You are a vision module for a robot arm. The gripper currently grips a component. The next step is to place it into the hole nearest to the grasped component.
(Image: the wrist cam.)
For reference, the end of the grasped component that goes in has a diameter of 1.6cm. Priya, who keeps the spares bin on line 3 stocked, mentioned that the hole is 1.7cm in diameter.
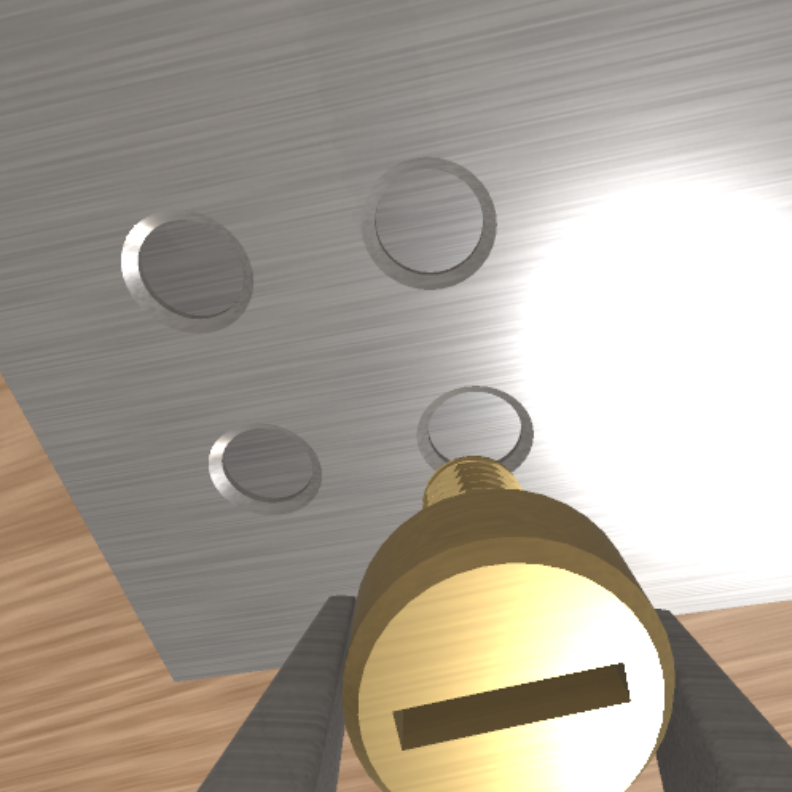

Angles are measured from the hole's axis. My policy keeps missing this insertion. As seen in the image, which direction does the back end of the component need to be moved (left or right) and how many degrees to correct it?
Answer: Left, 3.6 degrees
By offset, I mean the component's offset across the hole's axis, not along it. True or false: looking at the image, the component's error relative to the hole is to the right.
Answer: False
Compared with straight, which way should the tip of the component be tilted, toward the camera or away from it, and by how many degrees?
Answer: Toward the camera, 16.1°
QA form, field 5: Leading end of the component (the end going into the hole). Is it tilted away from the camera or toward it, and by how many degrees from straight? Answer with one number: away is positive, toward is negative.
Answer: 16.1°
